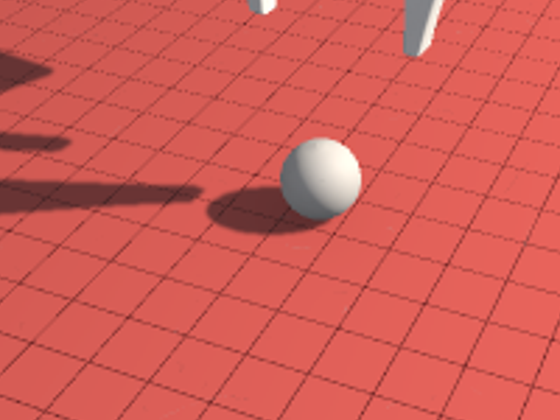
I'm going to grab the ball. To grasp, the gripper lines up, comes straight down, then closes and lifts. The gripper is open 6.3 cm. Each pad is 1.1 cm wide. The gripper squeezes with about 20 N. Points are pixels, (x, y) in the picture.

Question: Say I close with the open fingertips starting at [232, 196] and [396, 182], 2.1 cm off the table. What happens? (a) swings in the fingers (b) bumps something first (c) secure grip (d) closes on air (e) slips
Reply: e
